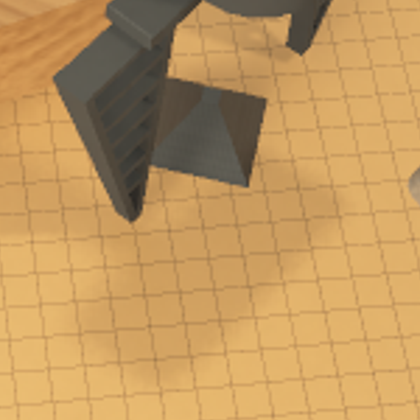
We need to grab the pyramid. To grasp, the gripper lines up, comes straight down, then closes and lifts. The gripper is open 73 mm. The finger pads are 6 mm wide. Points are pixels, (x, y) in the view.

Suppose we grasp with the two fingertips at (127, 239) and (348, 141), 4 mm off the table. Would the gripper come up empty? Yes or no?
Yes
